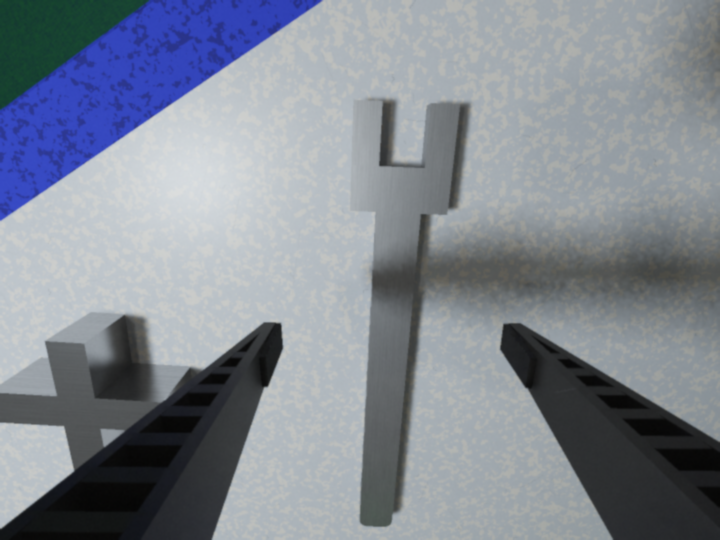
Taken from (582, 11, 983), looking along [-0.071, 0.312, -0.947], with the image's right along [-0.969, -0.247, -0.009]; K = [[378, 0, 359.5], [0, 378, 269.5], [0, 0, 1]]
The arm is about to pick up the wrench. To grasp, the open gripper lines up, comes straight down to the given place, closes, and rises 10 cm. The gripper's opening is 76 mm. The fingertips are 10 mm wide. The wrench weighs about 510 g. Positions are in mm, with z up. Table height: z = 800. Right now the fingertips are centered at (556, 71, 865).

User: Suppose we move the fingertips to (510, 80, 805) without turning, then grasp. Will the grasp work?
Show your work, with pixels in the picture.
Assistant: Open fingertips: (390, 312) and (537, 313)
Their height above the table: 5 mm
Way in: a finger hits the wrench at (390, 309).
Answer: No.

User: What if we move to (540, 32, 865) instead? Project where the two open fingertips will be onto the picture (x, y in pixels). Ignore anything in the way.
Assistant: (355, 240) and (594, 241)

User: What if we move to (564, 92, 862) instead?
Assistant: (253, 375) and (458, 376)

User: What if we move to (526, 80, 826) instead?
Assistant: (359, 326) and (524, 326)

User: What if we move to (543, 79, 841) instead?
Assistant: (322, 330) and (503, 331)

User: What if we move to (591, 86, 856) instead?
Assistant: (191, 336) and (391, 337)

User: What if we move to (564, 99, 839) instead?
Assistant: (266, 358) and (440, 359)

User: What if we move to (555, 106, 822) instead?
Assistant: (290, 354) and (447, 355)

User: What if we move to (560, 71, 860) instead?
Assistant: (275, 325) and (485, 326)
